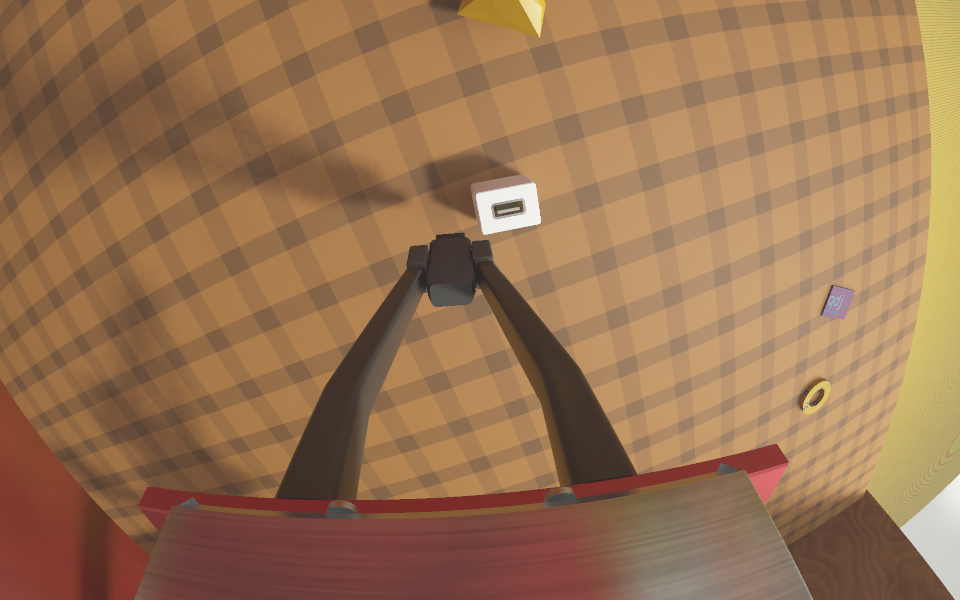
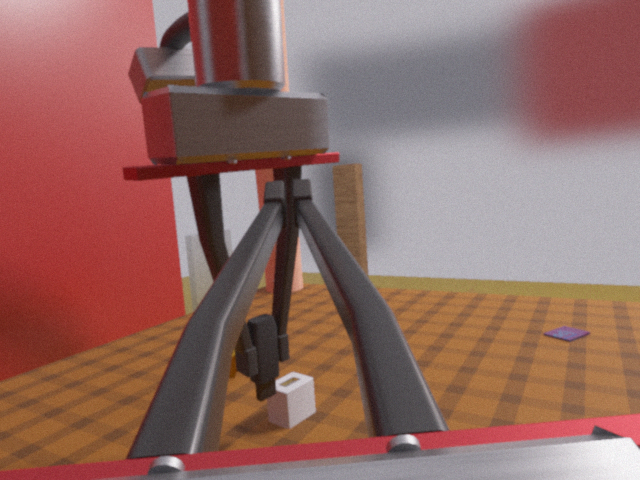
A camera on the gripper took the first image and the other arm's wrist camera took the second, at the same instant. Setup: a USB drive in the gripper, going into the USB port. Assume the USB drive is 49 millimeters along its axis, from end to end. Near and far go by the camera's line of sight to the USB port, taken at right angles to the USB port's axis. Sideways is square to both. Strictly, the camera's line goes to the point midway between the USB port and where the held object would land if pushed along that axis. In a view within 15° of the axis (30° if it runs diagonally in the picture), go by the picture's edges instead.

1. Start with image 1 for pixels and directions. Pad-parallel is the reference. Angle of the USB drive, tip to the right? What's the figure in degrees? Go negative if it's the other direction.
0
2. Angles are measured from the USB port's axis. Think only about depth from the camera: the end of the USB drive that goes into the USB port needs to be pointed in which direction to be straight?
Away from the camera
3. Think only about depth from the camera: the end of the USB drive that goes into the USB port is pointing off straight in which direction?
Toward the camera
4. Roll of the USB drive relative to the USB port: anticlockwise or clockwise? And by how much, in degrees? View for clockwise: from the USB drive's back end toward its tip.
clockwise, 7°
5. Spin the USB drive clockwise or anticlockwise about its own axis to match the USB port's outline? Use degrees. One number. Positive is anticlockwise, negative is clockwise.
7
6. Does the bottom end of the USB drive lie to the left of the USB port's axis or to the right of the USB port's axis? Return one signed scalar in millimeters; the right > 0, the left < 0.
-27.5
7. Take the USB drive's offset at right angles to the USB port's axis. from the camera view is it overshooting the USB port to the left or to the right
to the left
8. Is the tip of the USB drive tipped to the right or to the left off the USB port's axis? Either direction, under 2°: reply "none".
right
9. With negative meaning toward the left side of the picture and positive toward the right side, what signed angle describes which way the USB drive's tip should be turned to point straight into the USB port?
-4°
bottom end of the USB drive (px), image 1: (450, 238)
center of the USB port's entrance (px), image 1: (508, 208)
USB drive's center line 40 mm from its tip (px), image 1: (451, 281)
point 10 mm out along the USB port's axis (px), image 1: (512, 214)
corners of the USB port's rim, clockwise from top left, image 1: (493, 205), (522, 200), (524, 211), (495, 217)
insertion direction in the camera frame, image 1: [-0.11, -0.41, 0.91]
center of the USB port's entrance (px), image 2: (289, 381)
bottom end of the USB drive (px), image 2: (266, 396)
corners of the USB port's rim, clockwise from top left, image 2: (279, 384), (293, 377), (299, 379), (285, 386)
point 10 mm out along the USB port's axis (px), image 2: (288, 367)
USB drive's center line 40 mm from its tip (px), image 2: (261, 333)
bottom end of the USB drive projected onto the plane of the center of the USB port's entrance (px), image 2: (267, 401)
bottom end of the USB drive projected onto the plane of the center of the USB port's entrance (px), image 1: (450, 236)
